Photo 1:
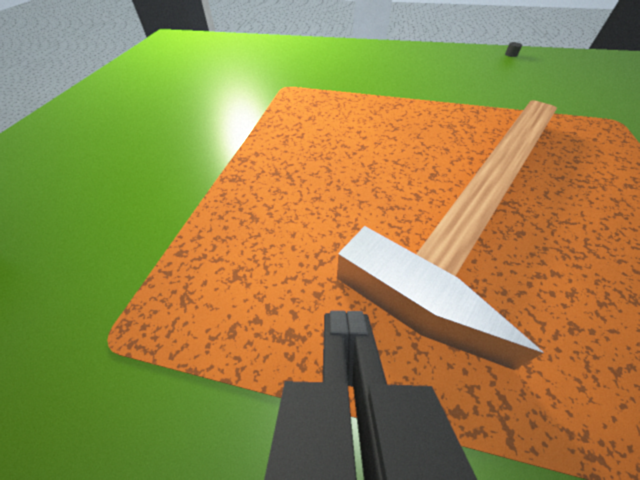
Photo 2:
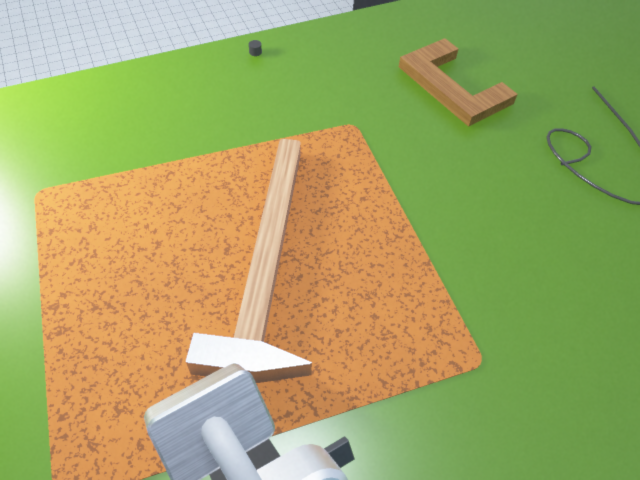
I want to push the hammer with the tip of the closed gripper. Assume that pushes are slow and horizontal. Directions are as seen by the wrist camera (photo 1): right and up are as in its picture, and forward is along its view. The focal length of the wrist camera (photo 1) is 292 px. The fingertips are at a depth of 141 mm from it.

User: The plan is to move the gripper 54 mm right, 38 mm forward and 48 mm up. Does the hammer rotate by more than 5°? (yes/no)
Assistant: yes

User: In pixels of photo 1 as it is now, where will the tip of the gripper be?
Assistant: [428, 237]
